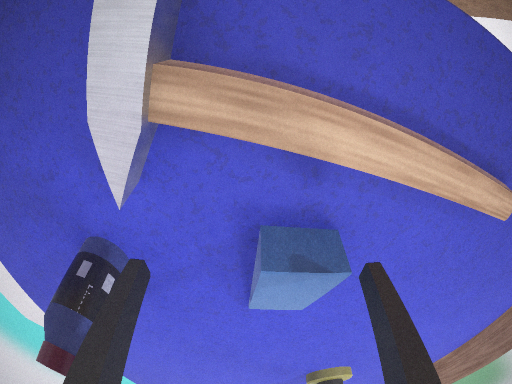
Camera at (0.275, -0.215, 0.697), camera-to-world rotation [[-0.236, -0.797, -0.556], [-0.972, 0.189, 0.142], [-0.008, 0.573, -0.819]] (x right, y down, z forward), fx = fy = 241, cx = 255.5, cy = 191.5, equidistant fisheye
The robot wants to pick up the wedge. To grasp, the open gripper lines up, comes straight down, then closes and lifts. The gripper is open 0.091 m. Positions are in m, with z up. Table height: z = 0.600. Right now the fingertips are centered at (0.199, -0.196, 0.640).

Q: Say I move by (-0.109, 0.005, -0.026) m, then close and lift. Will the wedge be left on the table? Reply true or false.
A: true

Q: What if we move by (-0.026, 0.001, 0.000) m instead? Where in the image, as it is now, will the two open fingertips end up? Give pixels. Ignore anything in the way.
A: (172, 298) and (354, 298)
